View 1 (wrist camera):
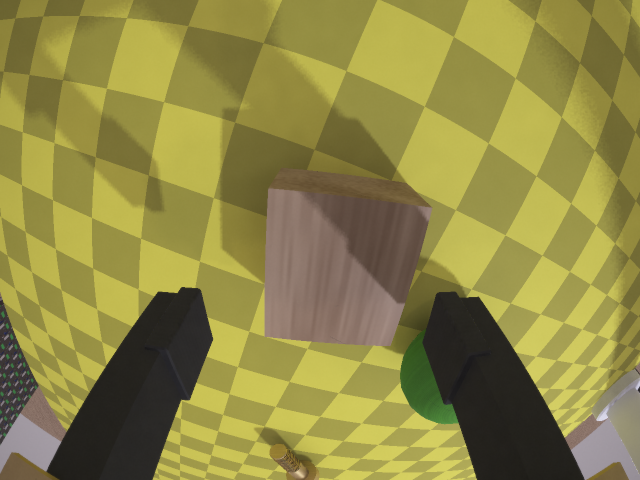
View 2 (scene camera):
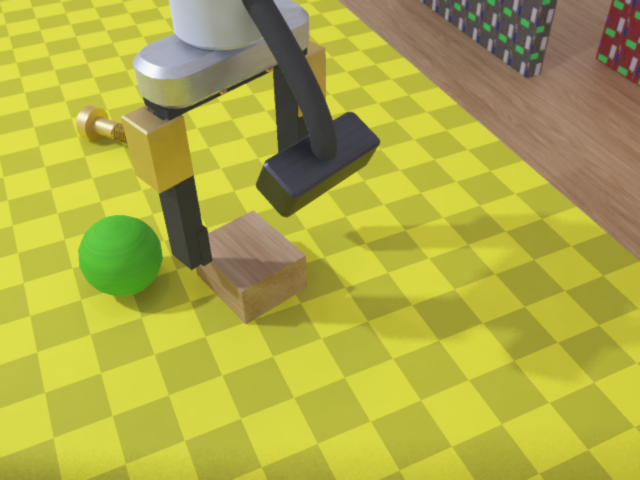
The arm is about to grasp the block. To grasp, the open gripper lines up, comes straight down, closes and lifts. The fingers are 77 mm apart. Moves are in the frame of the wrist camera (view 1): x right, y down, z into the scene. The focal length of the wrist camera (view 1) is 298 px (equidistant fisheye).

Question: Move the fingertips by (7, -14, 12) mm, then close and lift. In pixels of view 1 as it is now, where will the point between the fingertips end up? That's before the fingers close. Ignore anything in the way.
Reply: (338, 274)

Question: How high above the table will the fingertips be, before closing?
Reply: 28 mm

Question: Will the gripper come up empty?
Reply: No
